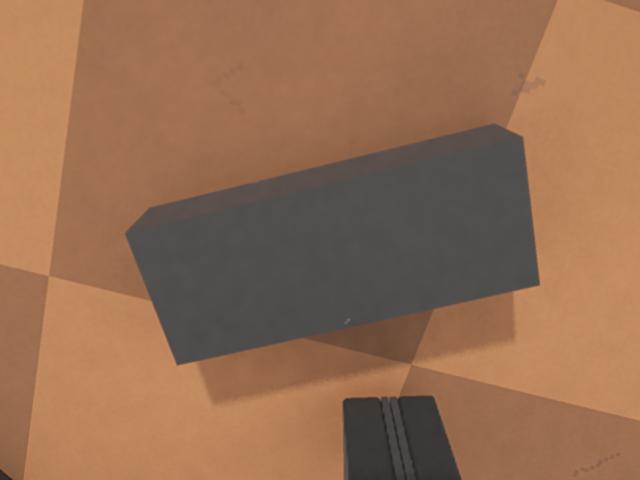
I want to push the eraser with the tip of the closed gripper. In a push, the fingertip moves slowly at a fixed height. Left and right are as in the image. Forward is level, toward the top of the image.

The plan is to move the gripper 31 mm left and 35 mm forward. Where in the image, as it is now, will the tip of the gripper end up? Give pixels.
[178, 242]

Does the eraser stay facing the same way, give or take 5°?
No.
